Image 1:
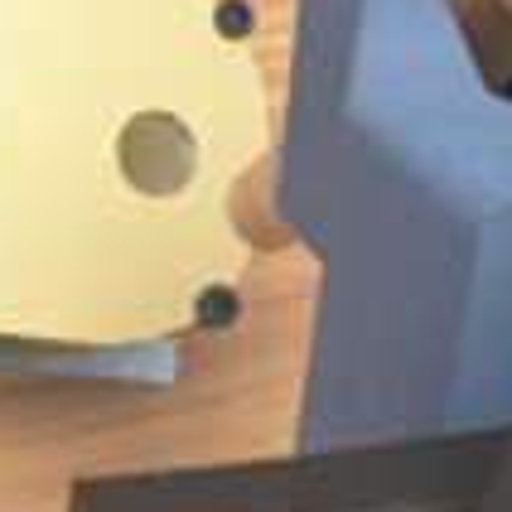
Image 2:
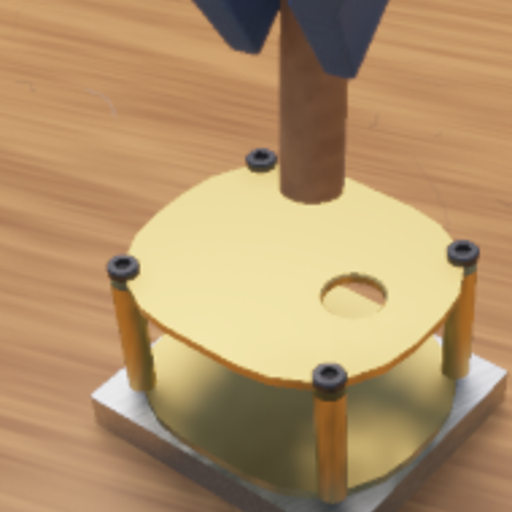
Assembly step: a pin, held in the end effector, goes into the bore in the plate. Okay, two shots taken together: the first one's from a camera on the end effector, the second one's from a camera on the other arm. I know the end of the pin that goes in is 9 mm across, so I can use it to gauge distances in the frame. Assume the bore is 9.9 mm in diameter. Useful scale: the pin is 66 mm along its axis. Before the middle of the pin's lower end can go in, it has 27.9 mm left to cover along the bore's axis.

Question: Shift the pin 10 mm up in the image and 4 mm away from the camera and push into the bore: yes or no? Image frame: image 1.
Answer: No. Tilt the pin's rear end 9° down in the image, pivoting on its tip. Then make that move, and slide it straight in.
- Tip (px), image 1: x=266, y=208
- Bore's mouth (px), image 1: x=158, y=153
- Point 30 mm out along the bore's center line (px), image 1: x=268, y=95
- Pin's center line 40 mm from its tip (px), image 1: x=456, y=48
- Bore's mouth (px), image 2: x=353, y=295
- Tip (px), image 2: x=311, y=188
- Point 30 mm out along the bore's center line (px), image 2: x=351, y=133
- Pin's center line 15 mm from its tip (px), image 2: x=313, y=85
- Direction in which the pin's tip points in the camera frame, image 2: [-0.01, 0.76, 0.65]
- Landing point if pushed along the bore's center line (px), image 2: x=317, y=337
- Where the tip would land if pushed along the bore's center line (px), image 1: x=162, y=247
